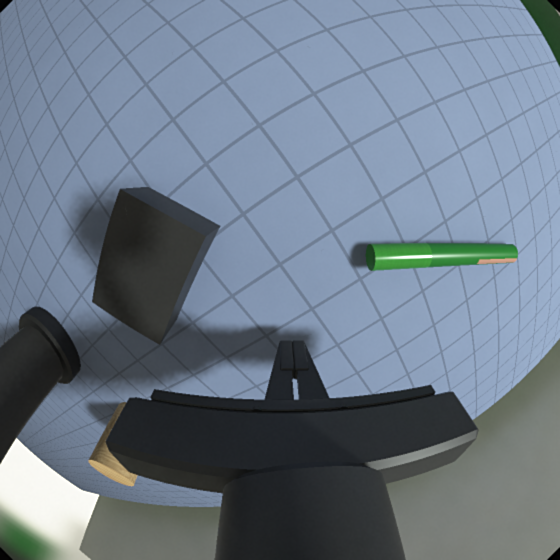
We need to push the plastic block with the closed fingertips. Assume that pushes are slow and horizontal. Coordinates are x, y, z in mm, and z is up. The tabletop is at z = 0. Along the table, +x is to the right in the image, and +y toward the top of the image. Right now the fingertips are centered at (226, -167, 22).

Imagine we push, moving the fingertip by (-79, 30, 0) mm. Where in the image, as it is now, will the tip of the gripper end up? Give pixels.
(158, 300)

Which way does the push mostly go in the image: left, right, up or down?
left

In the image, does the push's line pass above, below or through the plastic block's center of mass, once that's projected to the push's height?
Below it

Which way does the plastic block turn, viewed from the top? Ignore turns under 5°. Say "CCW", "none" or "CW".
CW

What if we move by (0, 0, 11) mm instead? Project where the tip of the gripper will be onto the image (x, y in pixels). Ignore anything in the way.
(292, 356)

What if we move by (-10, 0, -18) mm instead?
(275, 329)

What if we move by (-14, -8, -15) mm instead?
(269, 340)
